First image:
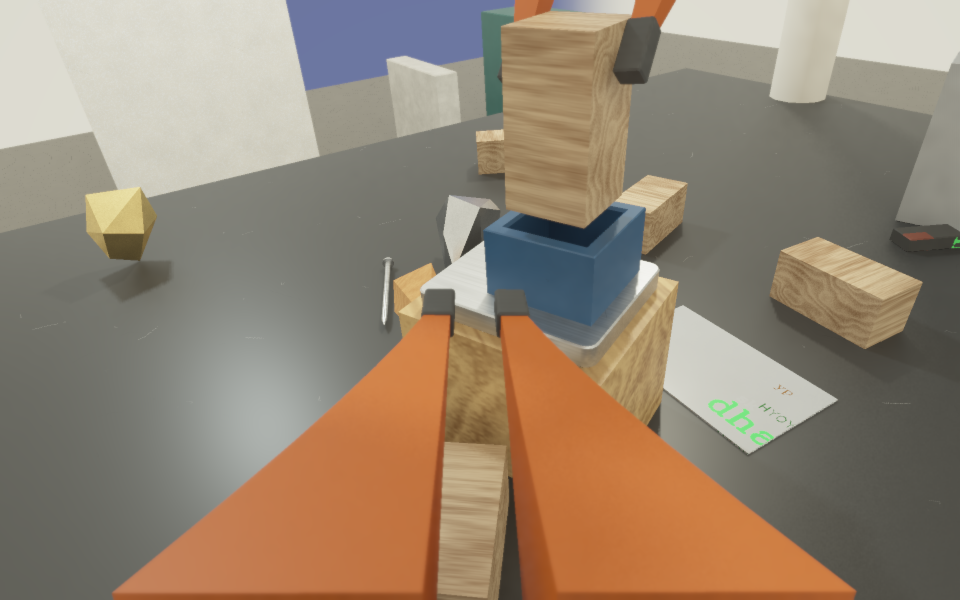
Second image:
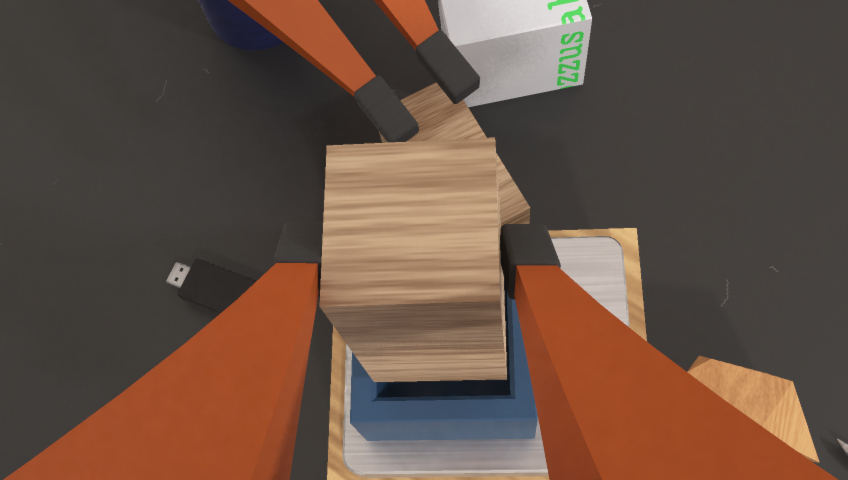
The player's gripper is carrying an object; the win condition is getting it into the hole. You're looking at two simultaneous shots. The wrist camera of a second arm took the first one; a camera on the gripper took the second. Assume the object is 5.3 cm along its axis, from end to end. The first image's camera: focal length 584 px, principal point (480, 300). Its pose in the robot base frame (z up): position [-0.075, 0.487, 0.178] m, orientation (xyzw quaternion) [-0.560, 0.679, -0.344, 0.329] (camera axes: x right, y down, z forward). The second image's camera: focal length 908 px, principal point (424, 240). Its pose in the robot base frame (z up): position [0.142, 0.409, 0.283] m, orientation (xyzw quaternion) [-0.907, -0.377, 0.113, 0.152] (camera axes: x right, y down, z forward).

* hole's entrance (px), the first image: (566, 217)
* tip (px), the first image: (564, 202)
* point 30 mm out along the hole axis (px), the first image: (567, 127)
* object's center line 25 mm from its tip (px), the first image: (567, 124)
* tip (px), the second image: (439, 316)
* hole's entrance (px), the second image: (442, 330)
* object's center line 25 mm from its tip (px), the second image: (427, 278)
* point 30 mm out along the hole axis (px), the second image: (430, 286)
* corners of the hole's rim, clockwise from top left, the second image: (378, 269), (506, 266), (510, 394), (375, 396)
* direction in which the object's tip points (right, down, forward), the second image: [0.10, 0.36, 0.93]
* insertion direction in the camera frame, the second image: [0.09, 0.36, 0.93]
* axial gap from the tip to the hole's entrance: 6 mm
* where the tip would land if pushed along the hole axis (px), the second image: (441, 324)
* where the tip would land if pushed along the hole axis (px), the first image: (564, 219)

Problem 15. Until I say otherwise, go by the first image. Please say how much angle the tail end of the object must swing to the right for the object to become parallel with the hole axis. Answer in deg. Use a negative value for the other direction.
-0.7

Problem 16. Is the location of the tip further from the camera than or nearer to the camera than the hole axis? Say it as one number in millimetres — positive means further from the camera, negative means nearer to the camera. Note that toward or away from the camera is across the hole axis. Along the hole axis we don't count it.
-1

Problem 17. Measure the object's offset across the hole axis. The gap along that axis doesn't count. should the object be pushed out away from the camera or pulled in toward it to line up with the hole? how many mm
pushed out away from the camera, 1 mm

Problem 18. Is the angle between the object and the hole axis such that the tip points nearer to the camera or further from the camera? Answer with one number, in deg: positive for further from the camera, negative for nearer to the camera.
0.4

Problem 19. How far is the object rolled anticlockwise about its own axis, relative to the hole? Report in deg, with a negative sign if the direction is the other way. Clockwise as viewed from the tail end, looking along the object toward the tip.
0.0

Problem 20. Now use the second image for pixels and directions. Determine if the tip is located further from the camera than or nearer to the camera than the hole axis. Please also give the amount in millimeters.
1 mm further

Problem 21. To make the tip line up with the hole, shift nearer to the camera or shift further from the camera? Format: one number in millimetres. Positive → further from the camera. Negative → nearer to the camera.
-1
